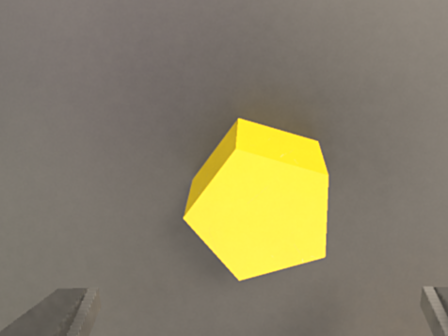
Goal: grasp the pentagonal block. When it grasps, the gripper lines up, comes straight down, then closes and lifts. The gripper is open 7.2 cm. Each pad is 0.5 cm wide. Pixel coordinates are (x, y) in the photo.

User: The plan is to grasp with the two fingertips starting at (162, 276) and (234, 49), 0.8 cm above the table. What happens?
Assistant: A finger catches its edge, and pushes it aside.
